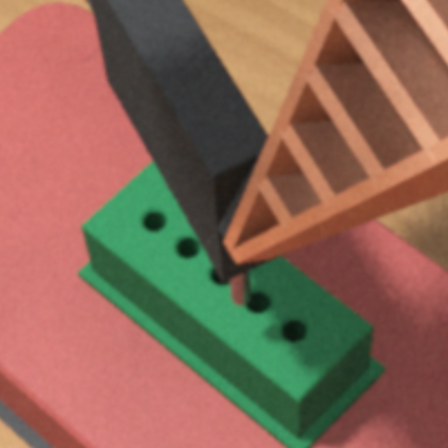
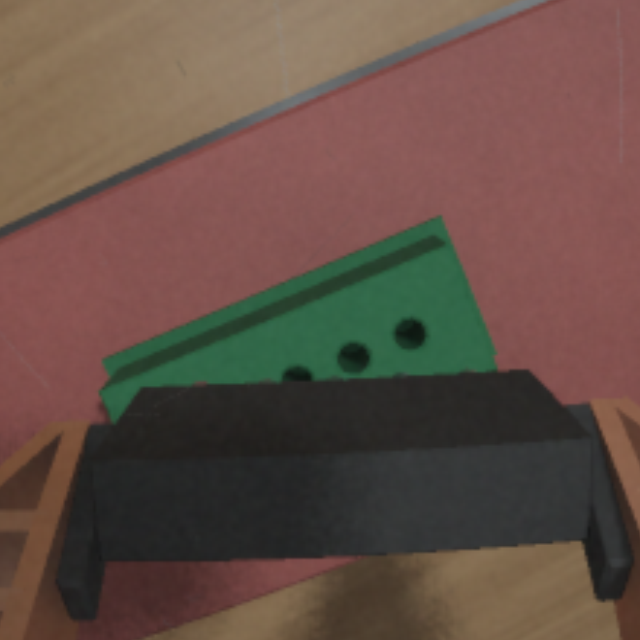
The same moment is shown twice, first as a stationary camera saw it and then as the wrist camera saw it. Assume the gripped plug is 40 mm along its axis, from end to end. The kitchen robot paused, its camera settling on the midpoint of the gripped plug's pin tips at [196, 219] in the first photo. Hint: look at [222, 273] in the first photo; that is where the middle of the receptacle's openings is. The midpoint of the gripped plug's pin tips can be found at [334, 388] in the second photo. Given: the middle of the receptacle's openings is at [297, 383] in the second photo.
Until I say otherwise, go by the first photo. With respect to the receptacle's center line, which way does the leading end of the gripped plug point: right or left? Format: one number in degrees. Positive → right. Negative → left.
0
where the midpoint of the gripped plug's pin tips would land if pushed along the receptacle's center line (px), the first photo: [200, 256]
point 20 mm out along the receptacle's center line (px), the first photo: [216, 204]
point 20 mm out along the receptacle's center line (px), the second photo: [294, 425]
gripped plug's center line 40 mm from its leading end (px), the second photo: [344, 505]
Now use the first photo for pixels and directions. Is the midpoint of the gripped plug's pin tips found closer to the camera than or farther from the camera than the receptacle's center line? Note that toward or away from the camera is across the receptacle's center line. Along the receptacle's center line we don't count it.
farther
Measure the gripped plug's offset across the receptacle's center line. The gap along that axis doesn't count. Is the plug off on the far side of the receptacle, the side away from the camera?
Yes
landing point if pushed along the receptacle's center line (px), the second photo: [332, 368]
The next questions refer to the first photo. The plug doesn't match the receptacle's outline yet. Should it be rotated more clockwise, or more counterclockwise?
It should be rotated more counterclockwise.
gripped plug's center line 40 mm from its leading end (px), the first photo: [175, 50]
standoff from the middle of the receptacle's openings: 11 mm
